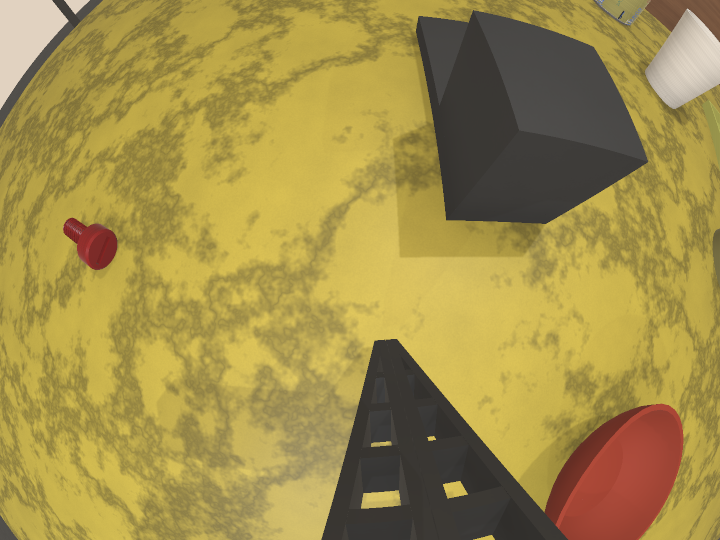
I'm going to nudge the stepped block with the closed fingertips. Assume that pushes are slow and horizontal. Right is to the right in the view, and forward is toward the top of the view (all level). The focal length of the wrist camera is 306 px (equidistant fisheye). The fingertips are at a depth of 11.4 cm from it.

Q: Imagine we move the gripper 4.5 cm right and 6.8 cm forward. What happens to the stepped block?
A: It slides along with almost no turn.

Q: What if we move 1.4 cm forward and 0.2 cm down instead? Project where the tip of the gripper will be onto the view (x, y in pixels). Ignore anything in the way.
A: (385, 311)

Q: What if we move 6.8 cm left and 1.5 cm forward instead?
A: (218, 307)

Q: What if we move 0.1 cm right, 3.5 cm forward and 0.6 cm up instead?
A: (390, 253)

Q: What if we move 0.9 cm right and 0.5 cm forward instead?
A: (408, 335)
